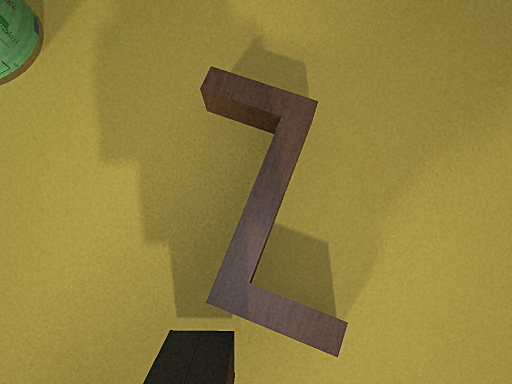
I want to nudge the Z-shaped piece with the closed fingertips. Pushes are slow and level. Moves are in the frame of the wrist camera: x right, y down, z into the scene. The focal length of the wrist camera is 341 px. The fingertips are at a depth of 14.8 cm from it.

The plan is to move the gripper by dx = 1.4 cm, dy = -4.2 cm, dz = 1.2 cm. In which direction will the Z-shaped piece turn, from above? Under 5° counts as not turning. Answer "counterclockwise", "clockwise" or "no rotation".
no rotation
